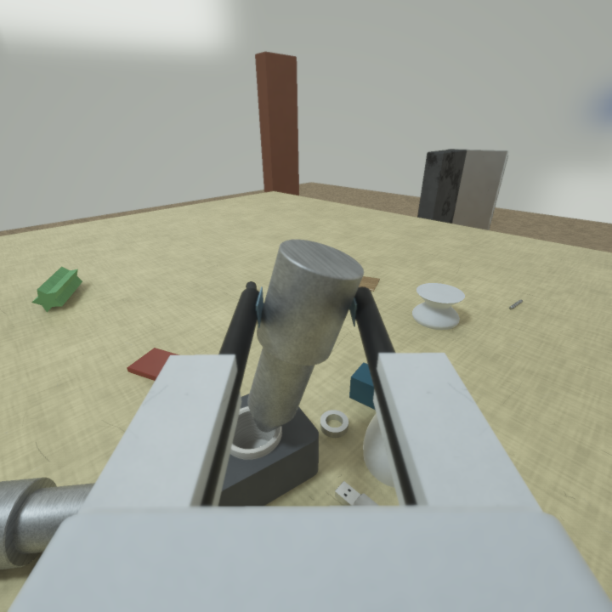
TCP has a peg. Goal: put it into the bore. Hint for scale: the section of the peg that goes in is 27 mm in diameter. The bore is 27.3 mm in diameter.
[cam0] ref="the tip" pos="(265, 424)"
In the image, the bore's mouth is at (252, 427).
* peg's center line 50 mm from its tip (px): (289, 355)
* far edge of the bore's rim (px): (250, 409)
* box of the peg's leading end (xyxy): [256, 416, 274, 432]
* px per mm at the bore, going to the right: 1.8
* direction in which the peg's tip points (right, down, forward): [-0.28, 0.84, 0.46]
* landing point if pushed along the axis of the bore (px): (265, 427)
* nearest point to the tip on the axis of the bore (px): (251, 423)
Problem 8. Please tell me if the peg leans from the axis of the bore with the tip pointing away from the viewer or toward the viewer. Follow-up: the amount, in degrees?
away, 4°
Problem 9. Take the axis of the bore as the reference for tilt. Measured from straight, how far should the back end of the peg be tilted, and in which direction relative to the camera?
4°, away from the camera
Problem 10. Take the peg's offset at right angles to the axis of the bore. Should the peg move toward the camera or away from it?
away
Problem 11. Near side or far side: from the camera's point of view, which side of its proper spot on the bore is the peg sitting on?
Near side
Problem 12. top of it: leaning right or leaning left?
right
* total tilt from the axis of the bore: 17°
